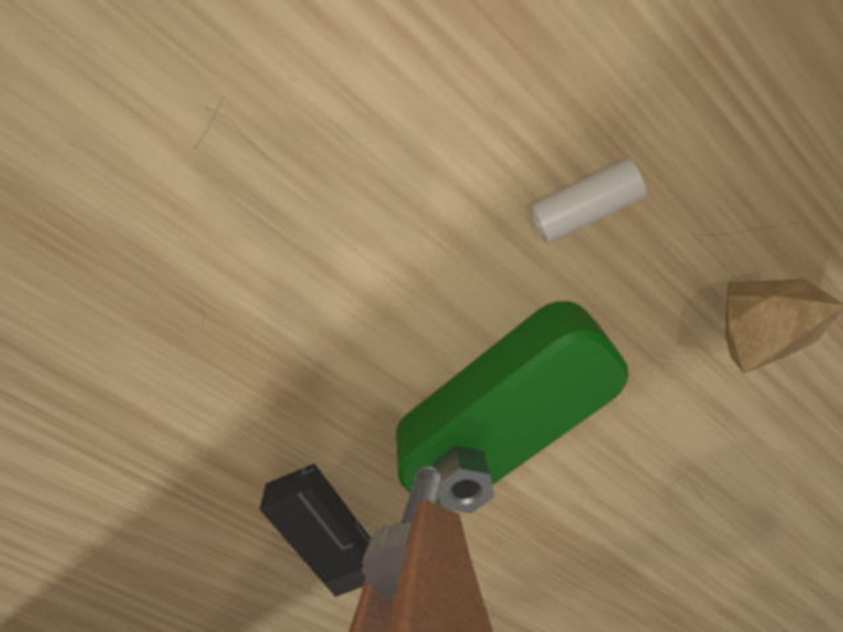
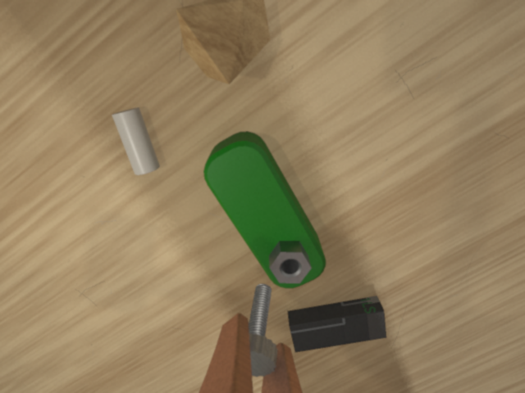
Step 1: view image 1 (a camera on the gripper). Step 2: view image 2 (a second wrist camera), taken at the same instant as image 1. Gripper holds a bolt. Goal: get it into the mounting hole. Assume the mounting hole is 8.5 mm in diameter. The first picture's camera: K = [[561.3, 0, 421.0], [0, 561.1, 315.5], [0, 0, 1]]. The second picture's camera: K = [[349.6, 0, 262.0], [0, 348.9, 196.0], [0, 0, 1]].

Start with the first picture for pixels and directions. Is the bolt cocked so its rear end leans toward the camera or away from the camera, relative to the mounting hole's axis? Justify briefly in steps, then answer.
Tip at (429, 477)
10 mm back along its center line: (422, 499)
If it were straight, that would be at (432, 502)
The difference has a component of 3.1 px toward the camera
At about 2.59 px/mm, that's 3.1 / 2.59 = 1.2 mm
Its rear end leans asin(1.2 / 10) = 7° that way, so its tip points away from the camera
=> toward
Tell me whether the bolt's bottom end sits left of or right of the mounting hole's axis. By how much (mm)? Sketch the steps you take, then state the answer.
Tip at (429, 477), mounting hole at (465, 491)
Gap along the axis ≈ 3.5 mm
Pushed straight in, it lands at (428, 468)
Its miss has a component of 33.5 px left
Scale that way ≈ 3.25 px/mm
Offset = 33.5 / 3.25 = 10.3 mm
=> left, 10.3 mm
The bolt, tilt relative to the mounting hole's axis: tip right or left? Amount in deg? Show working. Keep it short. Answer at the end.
Tip at (429, 477)
10 mm back along its center line: (422, 499)
If it were straight, that would be at (432, 502)
The difference has a component of 9.0 px left
At about 3.55 px/mm, that's 9.0 / 3.55 = 2.5 mm
Its rear end leans asin(2.5 / 10) = 14° that way, so its tip points right
=> right, 14°
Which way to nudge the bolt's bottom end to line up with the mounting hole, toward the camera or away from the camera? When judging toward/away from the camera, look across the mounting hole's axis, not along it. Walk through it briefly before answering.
The first picture: tip at (429, 477), mounting hole at (465, 491)
The second picture: tip at (263, 288), mounting hole at (290, 268)
Let g be the gap along the axis, d the offset away from the first picture's camera, and s the offset to the right in the first picture
s ≈ -10.3 mm
In the first picture it looks -5.9 mm out along the axis: 0.72 g + 0.7 d + 0.03 s = -5.9
In the second picture it looks -14.0 mm across the axis (right is positive): 0.97 d + 0.25 s = -14.0
Solving: g = 3.7 mm, d = -11.8 mm
=> away
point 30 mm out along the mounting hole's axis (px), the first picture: (481, 575)
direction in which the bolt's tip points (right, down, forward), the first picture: [0.20, -0.38, 0.90]
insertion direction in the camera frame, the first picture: [-0.07, -0.46, 0.88]
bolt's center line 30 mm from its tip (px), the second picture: (253, 348)
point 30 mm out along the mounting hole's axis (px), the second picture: (297, 311)
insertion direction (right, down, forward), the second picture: [-0.01, -0.38, 0.93]
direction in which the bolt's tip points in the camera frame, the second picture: [0.13, -0.59, 0.80]
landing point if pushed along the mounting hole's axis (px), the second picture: (263, 284)
